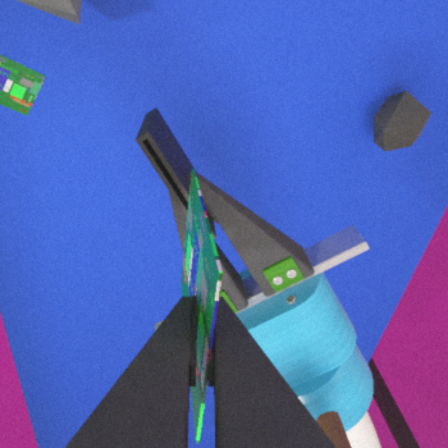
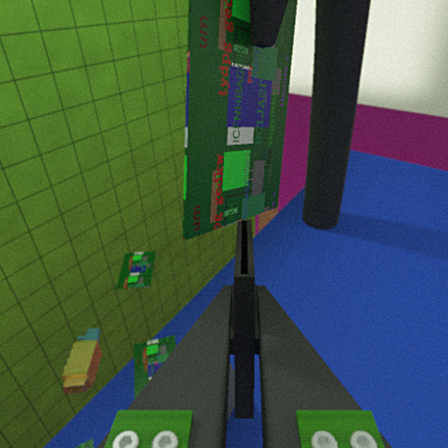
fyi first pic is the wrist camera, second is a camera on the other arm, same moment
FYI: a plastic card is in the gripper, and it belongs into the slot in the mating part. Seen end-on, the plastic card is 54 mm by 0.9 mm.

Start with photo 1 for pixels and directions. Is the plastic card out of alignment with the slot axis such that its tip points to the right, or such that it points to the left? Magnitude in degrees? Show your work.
Tip at (187, 226)
50 mm back along its center line: (196, 288)
If it were straight, that would be at (187, 292)
The difference has a component of 9.3 px to the right
At about 3.0 px/mm, that's 9.3 / 3.0 = 3.1 mm
Its back end leans asin(3.1 / 50) = 4° that way, so its tip points to the left
Answer: left, 4°

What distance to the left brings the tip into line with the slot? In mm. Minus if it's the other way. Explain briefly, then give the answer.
Tip at (187, 226), slot at (177, 190)
Gap along the axis ≈ 13.0 mm
Pushed straight in, it lands at (187, 214)
Its miss has a component of 10.0 px to the right
Scale that way ≈ 2.17 px/mm
Offset = 10.0 / 2.17 = 4.6 mm
Answer: +4.6

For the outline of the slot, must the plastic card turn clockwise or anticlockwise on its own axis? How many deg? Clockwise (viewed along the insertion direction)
anticlockwise, 36°

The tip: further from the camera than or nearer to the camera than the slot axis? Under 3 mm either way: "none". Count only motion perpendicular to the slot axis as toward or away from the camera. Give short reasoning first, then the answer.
Photo 1: tip at (187, 226), slot at (177, 190)
Photo 2: tip at (238, 221), slot at (244, 242)
Let g be the gap along the axis, d the offset away from photo 1's camera, and s the offset to the right in photo 1
s ≈ 4.6 mm
In photo 1 it looks 15.5 mm out along the axis: 0.37 g + 0.93 d - 0.03 s = 15.5
In photo 2 it looks 7.6 mm out along the axis: 0.93 g - 0.31 d - 0.2 s = 7.6
Solving: g = 13.0 mm, d = 11.6 mm
Answer: further

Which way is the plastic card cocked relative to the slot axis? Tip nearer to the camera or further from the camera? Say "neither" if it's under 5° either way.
neither

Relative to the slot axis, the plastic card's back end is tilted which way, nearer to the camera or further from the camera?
nearer

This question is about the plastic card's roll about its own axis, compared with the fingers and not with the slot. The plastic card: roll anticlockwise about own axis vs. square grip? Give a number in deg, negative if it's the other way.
-6
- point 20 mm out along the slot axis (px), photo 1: (176, 208)
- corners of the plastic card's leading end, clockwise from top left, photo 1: (191, 171), (193, 171), (182, 278), (180, 278)
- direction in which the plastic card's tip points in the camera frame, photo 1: [-0.07, -0.32, 0.94]
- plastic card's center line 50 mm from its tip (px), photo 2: (248, 75)
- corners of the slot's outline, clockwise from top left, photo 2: (241, 221), (247, 221), (248, 273), (240, 273)
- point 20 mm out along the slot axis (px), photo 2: (244, 194)
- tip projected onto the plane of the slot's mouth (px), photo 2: (238, 254)

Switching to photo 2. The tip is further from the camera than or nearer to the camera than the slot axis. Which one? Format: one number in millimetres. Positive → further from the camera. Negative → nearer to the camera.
-12.3

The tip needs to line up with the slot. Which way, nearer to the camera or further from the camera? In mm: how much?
further, 12.3 mm
